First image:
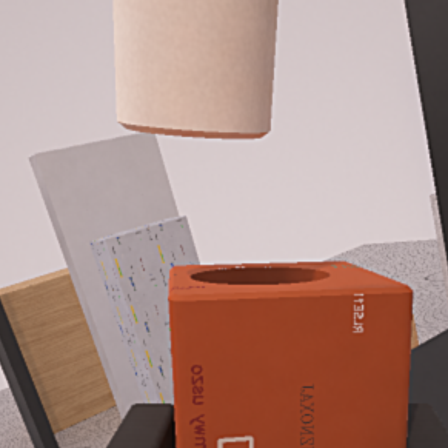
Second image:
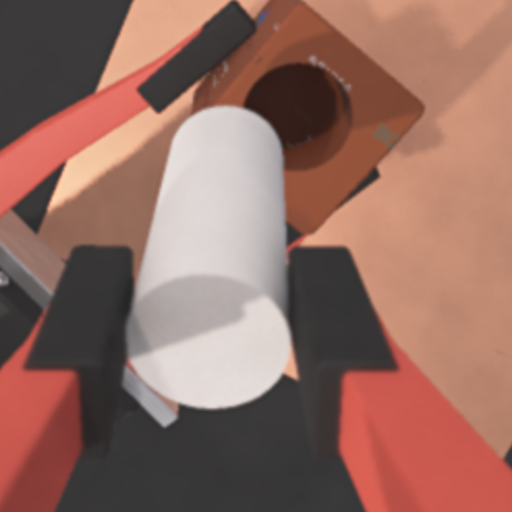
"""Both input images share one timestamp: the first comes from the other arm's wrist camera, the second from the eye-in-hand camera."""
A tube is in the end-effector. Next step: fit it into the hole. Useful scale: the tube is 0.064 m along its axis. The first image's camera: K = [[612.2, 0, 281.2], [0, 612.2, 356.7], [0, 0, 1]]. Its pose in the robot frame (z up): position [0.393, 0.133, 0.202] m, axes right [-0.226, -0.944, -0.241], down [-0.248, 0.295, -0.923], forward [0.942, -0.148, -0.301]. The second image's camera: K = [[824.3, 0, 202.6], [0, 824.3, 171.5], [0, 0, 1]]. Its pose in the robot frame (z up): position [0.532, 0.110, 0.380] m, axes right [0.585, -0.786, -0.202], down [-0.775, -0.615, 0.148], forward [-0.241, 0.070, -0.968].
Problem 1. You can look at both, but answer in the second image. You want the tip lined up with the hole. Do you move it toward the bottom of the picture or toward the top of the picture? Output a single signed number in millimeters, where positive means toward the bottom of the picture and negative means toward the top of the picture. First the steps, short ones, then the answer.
Tip at (226, 156), hole at (296, 118)
Gap along the axis ≈ 24.4 mm
Pushed straight in, it lands at (224, 128)
Its miss has a component of 11.0 px toward the bottom of the picture
Scale that way ≈ 4.06 px/mm
Offset = 11.0 / 4.06 = 2.7 mm
=> -2.7
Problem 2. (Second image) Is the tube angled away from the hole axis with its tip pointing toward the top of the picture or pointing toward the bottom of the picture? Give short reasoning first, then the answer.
Tip at (226, 156)
50 mm back along its center line: (212, 290)
If it were straight, that would be at (232, 244)
The difference has a component of 47.3 px toward the bottom of the picture
At about 5.91 px/mm, that's 47.3 / 5.91 = 8.0 mm
Its tail end leans asin(8.0 / 50) = 9° that way, so its tip points toward the top of the picture
=> up
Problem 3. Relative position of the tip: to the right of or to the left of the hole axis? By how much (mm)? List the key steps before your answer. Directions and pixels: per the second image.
Tip at (226, 156), hole at (296, 118)
Gap along the axis ≈ 24.4 mm
Pushed straight in, it lands at (224, 128)
Its miss has a component of 72.1 px to the left
Scale that way ≈ 4.17 px/mm
Offset = 72.1 / 4.17 = 17.3 mm
=> left, 17.3 mm
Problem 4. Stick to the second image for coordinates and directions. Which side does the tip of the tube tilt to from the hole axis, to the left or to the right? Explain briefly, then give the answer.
Tip at (226, 156)
50 mm back along its center line: (212, 290)
If it were straight, that would be at (232, 244)
The difference has a component of 19.1 px to the left
At about 6.41 px/mm, that's 19.1 / 6.41 = 3.0 mm
Its tail end leans asin(3.0 / 50) = 3° that way, so its tip points to the right
=> right
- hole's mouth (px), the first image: (260, 275)
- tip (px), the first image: (194, 132)
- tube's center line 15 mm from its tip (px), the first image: (196, 24)
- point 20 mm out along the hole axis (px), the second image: (306, 139)
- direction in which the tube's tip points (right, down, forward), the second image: [0.07, -0.44, 0.90]
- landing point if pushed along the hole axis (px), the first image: (201, 286)
